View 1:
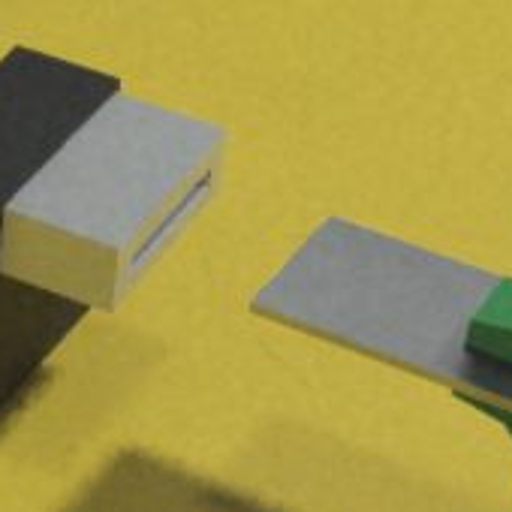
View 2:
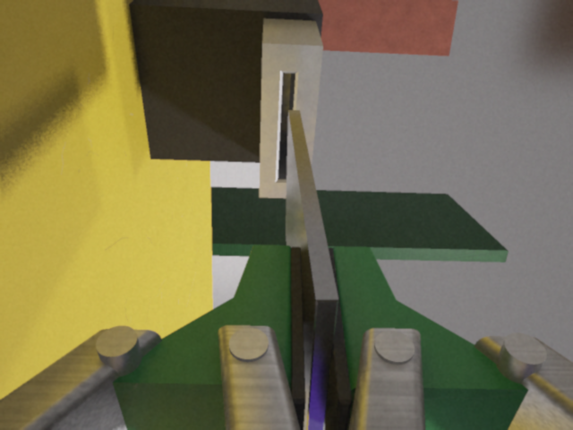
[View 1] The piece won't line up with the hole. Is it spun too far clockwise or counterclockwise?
It's spun 2° too far counterclockwise.
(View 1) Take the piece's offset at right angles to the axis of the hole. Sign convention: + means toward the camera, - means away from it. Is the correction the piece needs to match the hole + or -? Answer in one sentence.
The correction is -.
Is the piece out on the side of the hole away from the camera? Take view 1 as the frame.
No
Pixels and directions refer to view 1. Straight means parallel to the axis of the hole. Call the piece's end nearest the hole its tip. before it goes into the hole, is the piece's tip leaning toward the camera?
no
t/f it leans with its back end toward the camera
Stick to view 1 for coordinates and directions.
true
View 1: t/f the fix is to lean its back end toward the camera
false
